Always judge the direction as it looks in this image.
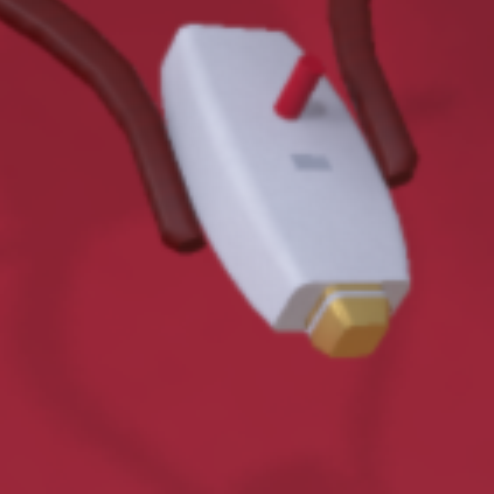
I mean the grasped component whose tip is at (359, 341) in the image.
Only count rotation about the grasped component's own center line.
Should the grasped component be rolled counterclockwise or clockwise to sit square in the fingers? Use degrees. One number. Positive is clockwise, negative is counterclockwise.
-31
